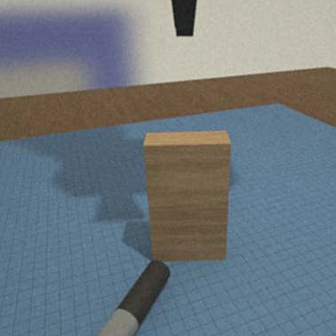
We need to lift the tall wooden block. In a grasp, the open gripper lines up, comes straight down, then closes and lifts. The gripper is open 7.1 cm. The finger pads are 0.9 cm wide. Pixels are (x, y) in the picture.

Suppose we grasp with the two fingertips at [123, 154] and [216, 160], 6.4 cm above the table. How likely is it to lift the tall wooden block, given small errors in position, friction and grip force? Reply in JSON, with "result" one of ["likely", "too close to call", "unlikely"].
{"result": "unlikely"}
